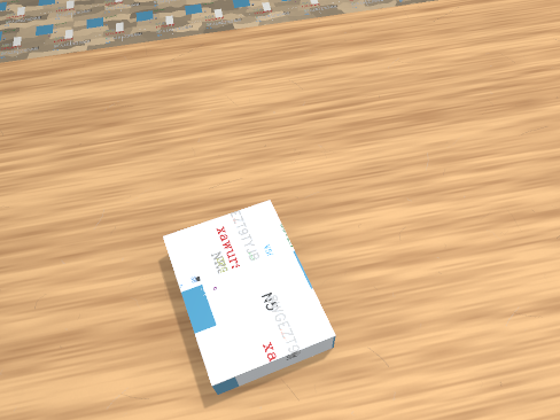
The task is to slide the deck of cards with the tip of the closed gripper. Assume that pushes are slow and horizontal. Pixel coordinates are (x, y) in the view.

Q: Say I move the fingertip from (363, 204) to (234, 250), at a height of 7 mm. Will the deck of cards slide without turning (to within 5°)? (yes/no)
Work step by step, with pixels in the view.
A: In the view, it goes mostly left.
The center of mass is at (245, 290).
The push's line passes above the center of mass.
Pushing left, above the center of mass, turns it counterclockwise.
Answer: no
